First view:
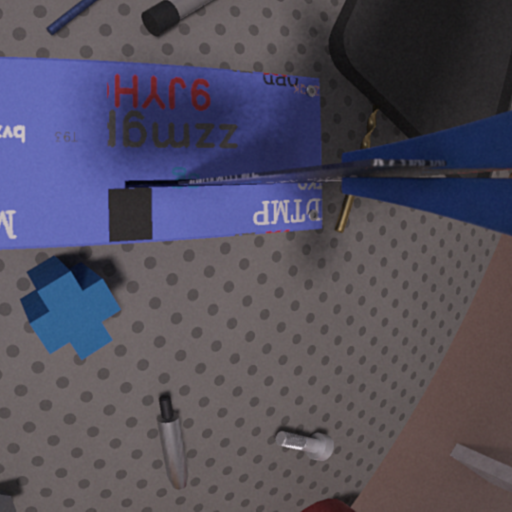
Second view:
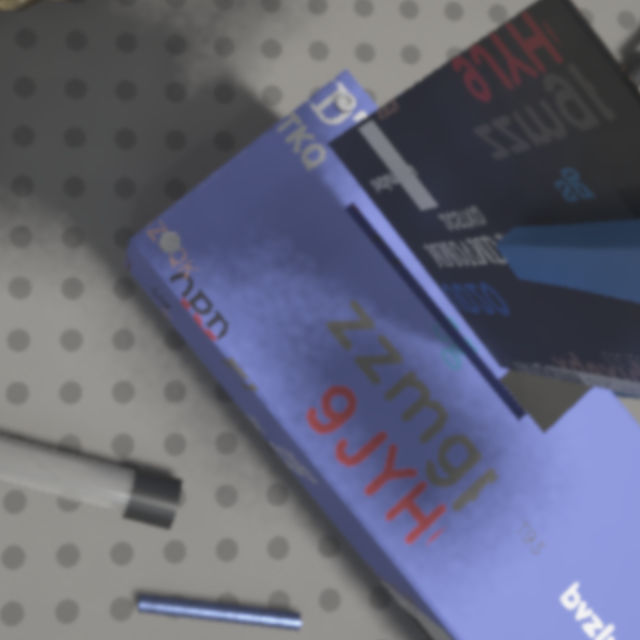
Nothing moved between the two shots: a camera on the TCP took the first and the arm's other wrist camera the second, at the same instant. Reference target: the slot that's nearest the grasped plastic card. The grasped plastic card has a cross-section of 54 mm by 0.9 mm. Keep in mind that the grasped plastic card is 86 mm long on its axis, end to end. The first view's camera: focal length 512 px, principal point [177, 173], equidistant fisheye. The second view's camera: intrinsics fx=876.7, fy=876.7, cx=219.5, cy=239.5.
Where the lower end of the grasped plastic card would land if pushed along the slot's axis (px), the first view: [239, 181]
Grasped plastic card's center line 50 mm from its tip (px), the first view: [356, 174]
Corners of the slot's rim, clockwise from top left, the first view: [124, 180], [274, 177], [274, 184], [124, 188]

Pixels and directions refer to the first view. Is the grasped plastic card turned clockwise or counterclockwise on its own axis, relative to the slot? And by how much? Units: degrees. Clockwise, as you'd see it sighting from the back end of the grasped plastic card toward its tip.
Clockwise, 0.8°

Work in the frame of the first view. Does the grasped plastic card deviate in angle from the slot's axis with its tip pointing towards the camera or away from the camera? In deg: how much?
Away, 3.0°

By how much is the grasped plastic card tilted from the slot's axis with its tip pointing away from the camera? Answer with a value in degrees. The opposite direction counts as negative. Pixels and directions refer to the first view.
3.0

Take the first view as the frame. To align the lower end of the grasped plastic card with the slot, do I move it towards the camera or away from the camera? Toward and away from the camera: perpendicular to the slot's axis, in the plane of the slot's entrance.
Towards

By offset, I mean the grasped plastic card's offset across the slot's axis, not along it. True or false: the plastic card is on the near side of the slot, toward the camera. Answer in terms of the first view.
False
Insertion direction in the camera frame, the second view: [-0.13, 0.13, 0.98]
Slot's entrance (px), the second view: [435, 311]
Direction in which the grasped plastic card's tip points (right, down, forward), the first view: [-0.34, 0.05, 0.94]
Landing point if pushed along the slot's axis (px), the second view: [395, 261]

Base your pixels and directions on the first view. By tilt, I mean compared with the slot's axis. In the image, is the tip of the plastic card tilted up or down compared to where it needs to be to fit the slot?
down

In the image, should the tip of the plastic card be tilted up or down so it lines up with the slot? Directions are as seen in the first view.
up
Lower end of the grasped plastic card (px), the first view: [256, 182]
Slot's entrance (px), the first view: [205, 182]
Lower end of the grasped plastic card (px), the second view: [415, 254]
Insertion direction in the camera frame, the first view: [-0.39, 0.00, 0.92]
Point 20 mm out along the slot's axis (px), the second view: [477, 305]
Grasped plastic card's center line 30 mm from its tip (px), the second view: [481, 247]
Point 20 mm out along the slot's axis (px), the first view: [234, 183]
